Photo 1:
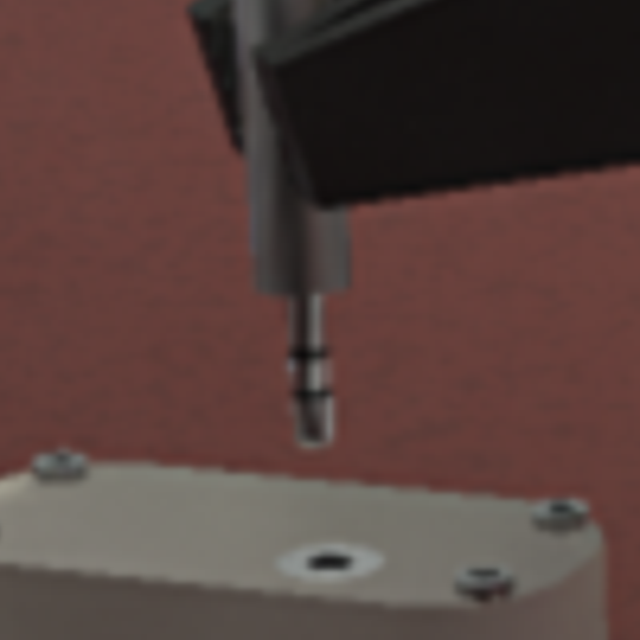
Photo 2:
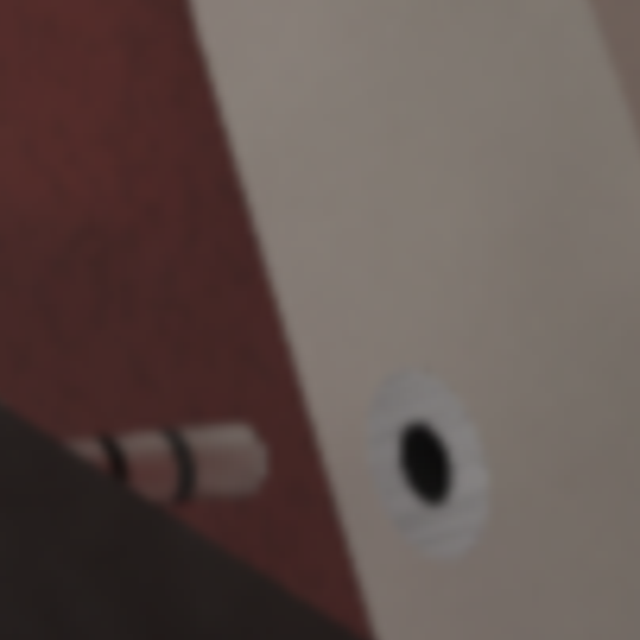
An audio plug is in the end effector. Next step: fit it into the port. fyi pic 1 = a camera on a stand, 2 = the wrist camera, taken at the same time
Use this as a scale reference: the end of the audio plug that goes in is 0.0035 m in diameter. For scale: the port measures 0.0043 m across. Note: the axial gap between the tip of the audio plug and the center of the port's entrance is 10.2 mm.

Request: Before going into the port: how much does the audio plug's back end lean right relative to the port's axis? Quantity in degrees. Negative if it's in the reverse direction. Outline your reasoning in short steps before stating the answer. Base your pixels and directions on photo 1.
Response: Tip at [314, 443]
30 mm back along its center line: [291, 104]
If it were straight, that would be at [299, 106]
The difference has a component of 8.6 px left
At about 11.47 px/mm, that's 8.6 / 11.47 = 0.7 mm
Its back end leans asin(0.7 / 30) = 1° that way, so its tip points right
=> -1
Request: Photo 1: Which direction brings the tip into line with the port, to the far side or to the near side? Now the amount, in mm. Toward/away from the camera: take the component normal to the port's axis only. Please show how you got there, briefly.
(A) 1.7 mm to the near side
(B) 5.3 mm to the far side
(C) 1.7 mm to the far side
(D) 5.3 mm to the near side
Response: Photo 1: tip at [314, 443], port at [329, 562]
Photo 2: tip at [251, 458], port at [425, 463]
Let g be the gap along the axis, d the offset away from photo 1's camera, and s the offset to the right in photo 1
s ≈ -0.8 mm
In photo 1 it looks 10.2 mm out along the axis: 0.95 g + 0.31 d = 10.2
In photo 2 it looks 7.7 mm out along the axis: 0.82 g - 0.5 d - 0.28 s = 7.7
Solving: g = 10.2 mm, d = 1.7 mm
=> A
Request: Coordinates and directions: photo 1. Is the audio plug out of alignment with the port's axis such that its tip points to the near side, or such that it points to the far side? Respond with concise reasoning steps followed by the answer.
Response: If it were straight, the audio plug would be seen about 73° from end-on
It's seen about 76° from end-on
Its back end leans 76 - 73 = 3° to the far side, so its tip points to the near side
=> near side
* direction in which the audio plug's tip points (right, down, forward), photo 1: [0.07, 1.00, 0.04]
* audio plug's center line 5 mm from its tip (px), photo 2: [160, 467]
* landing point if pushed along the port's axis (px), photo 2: [430, 430]
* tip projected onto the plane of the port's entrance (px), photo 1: [319, 557]
